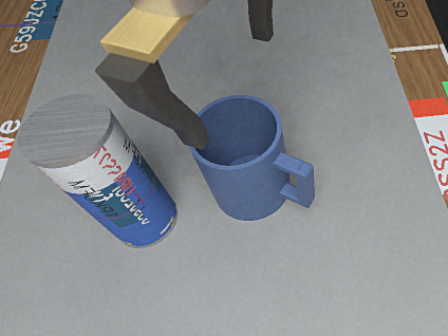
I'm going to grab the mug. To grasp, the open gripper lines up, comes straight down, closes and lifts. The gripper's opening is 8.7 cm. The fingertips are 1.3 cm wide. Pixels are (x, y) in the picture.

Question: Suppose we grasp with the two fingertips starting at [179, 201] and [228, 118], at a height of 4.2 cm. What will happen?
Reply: A finger catches its edge, and pushes it aside.
